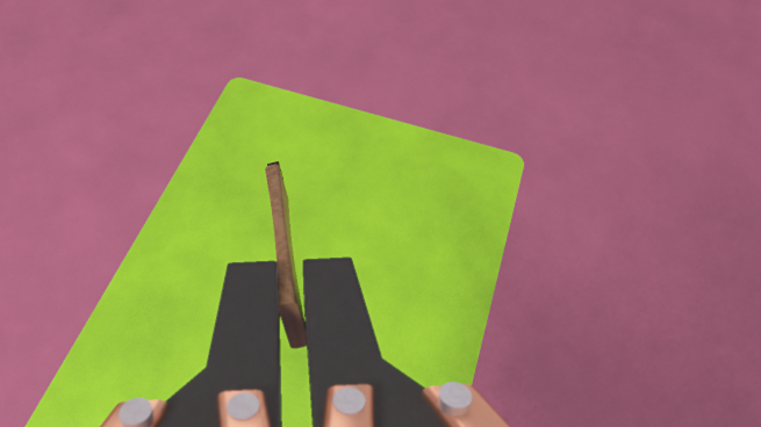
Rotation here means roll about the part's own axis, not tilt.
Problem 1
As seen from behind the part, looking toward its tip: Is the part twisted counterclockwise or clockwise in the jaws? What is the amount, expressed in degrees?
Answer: 10.7 degrees counterclockwise
